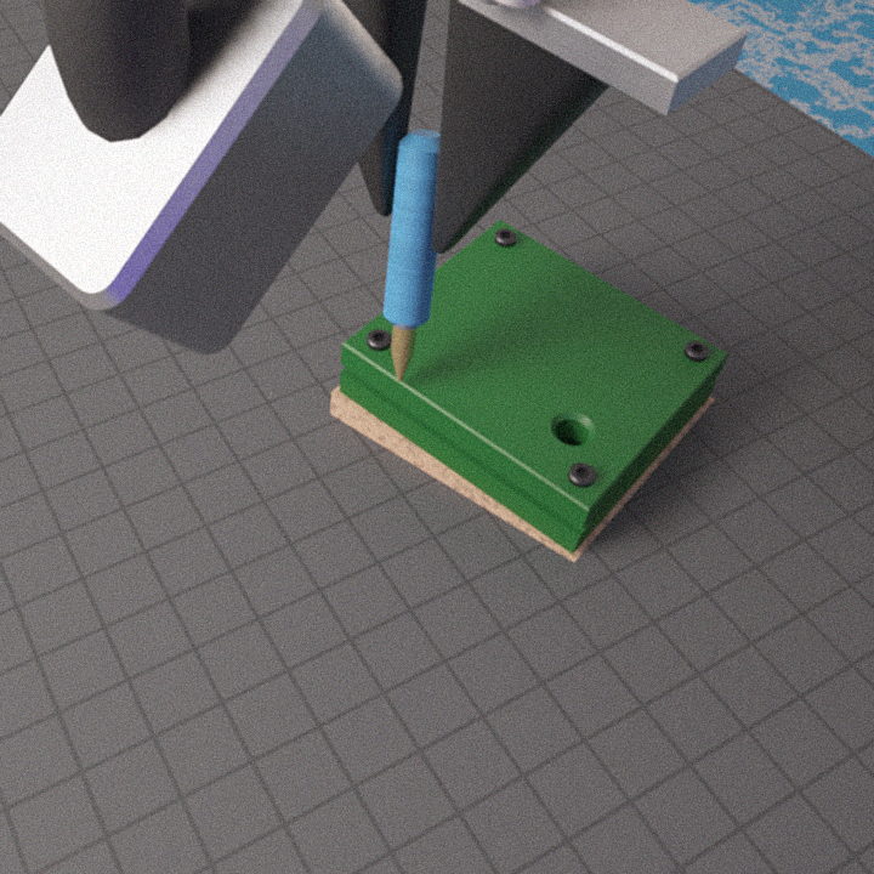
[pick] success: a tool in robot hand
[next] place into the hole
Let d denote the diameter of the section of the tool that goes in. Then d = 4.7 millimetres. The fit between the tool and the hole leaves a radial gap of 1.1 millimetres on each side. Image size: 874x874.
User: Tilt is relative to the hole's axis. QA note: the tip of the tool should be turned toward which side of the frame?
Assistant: Left

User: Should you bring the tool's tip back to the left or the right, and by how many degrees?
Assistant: The left, 3.0°

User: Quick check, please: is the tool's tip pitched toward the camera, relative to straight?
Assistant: Yes

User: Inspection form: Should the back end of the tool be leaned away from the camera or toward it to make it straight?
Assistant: The back end should be leaned 20.2° toward the camera.

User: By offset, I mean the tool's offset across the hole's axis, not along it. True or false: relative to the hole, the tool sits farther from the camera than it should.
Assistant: True

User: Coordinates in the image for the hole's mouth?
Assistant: [573, 428]

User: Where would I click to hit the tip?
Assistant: [399, 381]

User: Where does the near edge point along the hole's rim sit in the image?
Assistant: [571, 441]

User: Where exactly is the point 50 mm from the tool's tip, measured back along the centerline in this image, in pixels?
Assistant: [425, 136]

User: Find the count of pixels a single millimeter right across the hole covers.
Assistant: 5.0

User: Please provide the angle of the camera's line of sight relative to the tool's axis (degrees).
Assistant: 62.0°

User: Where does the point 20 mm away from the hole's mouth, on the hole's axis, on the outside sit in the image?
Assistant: [594, 361]

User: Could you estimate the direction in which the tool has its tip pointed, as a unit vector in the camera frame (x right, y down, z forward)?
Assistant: [-0.11, 0.86, 0.50]

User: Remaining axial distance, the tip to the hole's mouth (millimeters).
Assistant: 1.2 mm

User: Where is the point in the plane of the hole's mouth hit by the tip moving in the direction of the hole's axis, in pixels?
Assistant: [399, 385]

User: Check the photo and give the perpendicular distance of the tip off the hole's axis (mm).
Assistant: 36.3 mm
